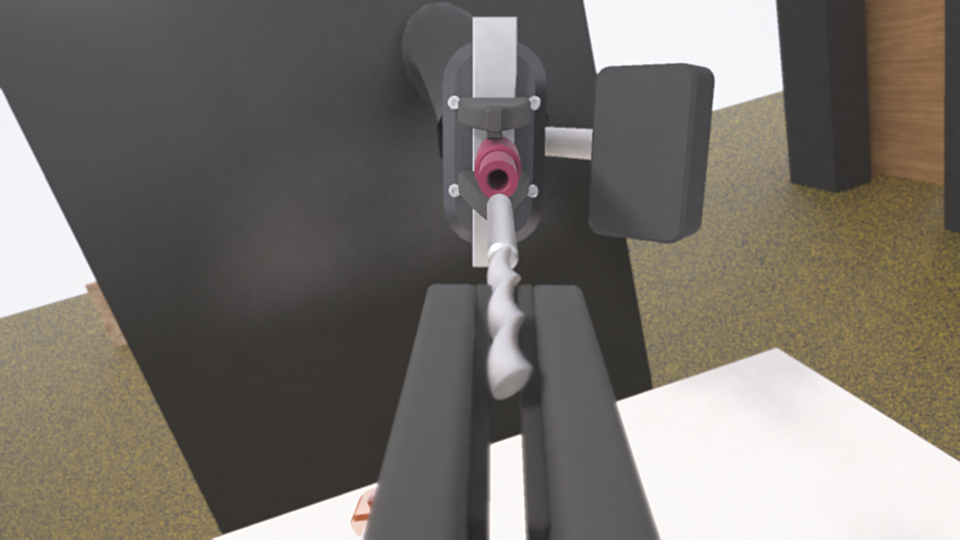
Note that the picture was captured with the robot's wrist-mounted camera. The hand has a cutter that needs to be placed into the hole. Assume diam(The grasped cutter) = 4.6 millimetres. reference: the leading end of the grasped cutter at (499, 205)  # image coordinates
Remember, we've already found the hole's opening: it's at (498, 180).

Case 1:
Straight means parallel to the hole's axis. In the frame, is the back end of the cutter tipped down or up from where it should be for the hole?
down
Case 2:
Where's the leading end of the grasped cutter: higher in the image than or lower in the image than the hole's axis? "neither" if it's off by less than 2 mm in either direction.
neither
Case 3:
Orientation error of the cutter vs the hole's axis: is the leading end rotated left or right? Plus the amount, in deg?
Left, 1°
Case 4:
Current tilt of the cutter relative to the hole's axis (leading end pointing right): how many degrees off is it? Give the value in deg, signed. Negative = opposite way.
-1
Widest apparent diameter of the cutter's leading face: 19 px
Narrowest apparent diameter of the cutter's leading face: 18 px
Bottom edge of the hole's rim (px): (498, 190)
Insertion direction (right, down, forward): [0.02, -0.32, 0.95]
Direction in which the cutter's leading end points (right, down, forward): [0.01, -0.39, 0.92]
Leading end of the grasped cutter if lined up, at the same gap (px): (499, 205)
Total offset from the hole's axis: 0 mm
